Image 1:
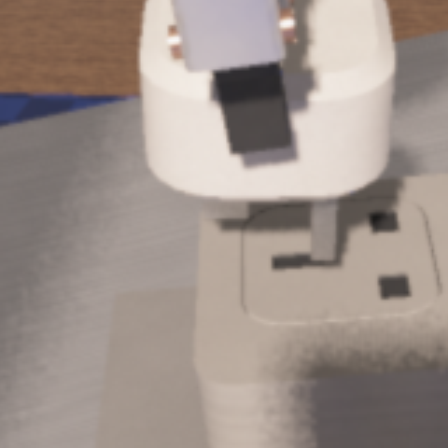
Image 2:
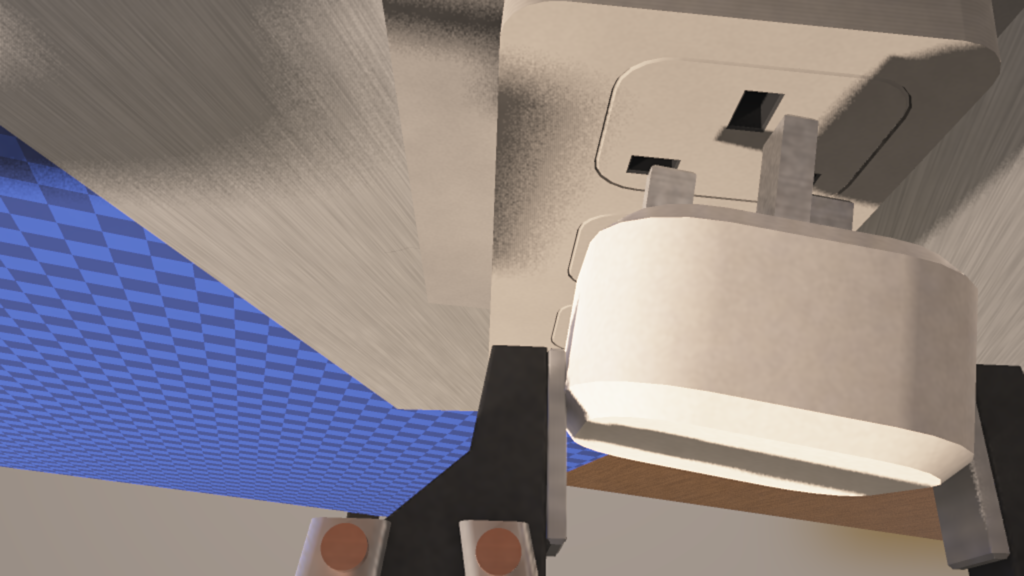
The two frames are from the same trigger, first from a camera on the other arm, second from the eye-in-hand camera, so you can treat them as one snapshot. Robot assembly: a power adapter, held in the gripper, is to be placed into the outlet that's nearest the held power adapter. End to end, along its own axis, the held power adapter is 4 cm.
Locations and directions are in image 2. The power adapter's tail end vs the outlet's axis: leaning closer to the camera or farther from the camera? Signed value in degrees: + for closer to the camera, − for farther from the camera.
-3.4
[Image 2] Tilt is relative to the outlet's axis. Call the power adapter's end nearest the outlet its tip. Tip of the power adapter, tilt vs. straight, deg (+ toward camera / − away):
3.4°
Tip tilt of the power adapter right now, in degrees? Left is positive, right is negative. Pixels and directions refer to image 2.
-6.5°
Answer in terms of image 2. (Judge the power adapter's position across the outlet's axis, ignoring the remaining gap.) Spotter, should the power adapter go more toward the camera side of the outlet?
No
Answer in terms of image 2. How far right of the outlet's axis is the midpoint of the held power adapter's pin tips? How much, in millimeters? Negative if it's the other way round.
+4.1
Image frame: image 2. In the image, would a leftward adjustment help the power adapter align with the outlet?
Yes
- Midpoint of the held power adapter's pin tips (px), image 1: [267, 213]
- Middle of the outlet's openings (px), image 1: [337, 257]
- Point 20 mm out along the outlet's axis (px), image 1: [330, 161]
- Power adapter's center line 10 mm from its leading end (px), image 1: [267, 167]
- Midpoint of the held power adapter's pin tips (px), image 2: [770, 157]
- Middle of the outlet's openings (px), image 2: [739, 141]
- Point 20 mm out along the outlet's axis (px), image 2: [740, 263]
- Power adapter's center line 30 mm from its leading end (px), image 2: [746, 380]
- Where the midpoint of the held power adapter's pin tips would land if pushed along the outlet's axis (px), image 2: [768, 92]
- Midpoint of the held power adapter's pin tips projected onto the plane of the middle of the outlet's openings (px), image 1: [272, 260]
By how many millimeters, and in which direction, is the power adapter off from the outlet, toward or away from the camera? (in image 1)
0.7 mm away from the camera
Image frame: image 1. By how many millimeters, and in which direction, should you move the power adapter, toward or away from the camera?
0.7 mm toward the camera
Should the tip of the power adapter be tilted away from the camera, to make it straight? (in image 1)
No
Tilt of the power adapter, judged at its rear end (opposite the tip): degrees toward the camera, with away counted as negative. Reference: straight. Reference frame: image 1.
5.3°
